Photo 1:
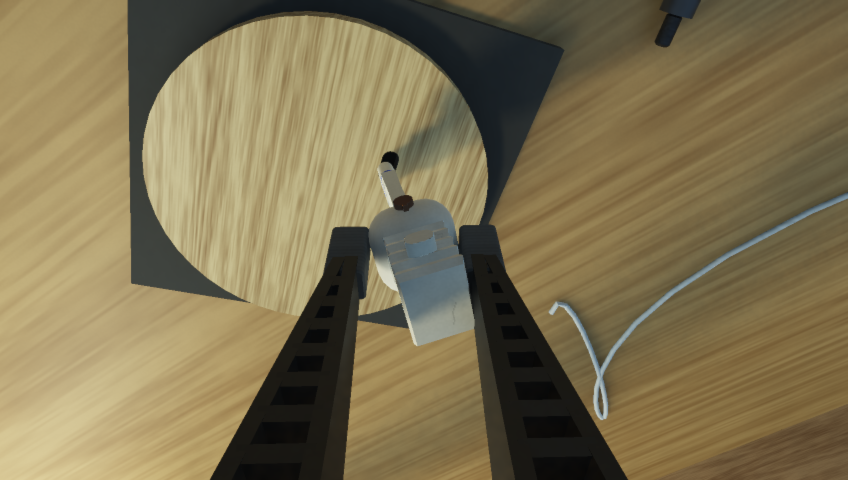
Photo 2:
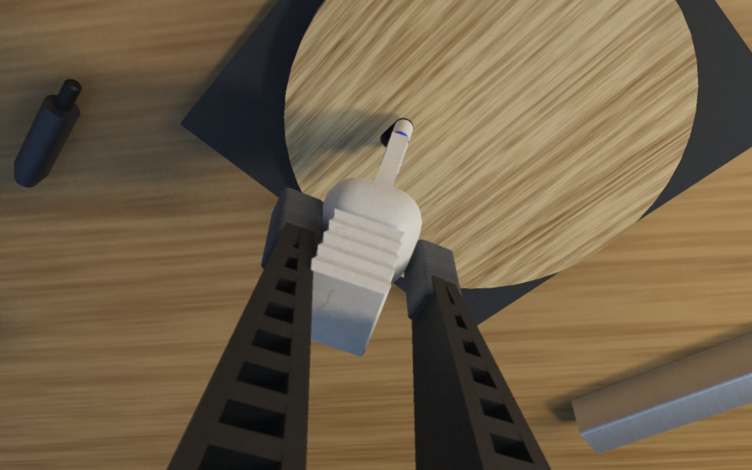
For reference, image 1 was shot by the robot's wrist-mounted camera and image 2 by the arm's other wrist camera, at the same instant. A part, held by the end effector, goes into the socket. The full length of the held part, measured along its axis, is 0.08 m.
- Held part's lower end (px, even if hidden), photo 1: (387, 175)
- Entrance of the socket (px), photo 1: (388, 166)
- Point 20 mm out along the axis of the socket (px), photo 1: (389, 192)
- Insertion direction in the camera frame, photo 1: [-0.08, -0.57, 0.82]
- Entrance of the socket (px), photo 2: (396, 133)
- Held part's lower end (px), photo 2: (401, 135)
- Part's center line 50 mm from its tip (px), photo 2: (367, 229)
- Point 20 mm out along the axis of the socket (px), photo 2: (395, 164)
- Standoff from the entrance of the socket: 4.1 mm
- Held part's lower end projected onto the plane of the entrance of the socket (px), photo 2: (401, 129)
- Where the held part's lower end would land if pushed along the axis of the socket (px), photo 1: (386, 170)
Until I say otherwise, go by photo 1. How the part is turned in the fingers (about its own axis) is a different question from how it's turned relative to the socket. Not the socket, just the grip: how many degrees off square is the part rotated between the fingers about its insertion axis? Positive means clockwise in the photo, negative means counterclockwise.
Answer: -12°
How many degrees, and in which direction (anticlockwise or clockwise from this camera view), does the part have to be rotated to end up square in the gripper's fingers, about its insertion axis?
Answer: 12°, clockwise
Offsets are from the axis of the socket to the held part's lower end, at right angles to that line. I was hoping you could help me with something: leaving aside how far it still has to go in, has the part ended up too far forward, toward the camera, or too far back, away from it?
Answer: back
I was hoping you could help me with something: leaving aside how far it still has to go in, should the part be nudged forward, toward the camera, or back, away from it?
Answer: forward
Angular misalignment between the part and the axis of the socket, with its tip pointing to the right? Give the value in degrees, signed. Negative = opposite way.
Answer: -8
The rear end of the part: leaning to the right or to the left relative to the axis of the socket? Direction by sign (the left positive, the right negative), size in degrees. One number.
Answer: -8
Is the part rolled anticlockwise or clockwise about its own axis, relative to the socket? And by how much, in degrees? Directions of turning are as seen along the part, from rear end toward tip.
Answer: Anticlockwise, 28°
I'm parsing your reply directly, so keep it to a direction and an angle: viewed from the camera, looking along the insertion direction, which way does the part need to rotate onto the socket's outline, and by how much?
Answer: clockwise 28°
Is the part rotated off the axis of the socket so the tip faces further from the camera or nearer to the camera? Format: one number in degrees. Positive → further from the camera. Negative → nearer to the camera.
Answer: 4
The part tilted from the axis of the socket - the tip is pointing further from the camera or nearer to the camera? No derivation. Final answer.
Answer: Further
